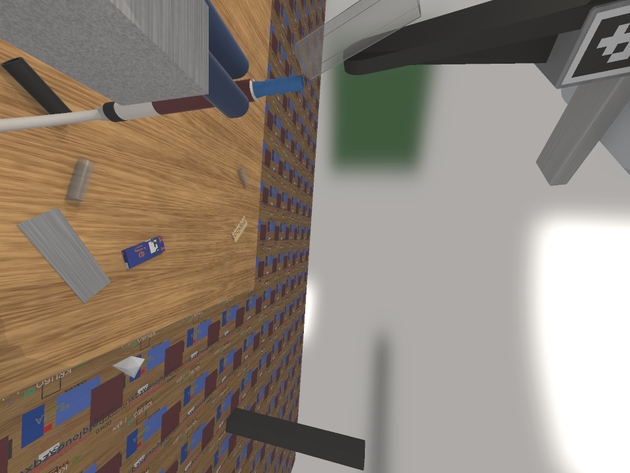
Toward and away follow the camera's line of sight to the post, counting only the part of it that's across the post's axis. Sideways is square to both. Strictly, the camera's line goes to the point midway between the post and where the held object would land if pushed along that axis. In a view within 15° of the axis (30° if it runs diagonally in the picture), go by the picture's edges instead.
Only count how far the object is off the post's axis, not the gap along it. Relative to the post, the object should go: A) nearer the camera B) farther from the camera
B

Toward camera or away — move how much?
2.4 mm away from the camera.

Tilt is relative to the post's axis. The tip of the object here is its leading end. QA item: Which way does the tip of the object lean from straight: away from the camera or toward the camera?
The tip leans 6° away from the camera.

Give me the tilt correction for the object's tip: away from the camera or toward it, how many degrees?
Toward the camera, 6°

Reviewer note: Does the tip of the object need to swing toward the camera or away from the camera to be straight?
The tip needs to swing 6° toward the camera.

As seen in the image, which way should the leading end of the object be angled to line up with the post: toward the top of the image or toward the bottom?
top

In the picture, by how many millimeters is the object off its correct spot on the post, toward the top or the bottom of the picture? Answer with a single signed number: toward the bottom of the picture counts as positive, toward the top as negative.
-5.2 mm

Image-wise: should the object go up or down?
Down

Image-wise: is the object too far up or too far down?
Too far up
